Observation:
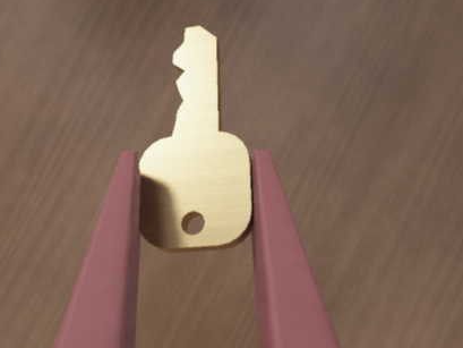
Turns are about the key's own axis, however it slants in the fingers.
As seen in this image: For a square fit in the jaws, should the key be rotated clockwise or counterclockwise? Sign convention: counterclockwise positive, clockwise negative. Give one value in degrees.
-15.5
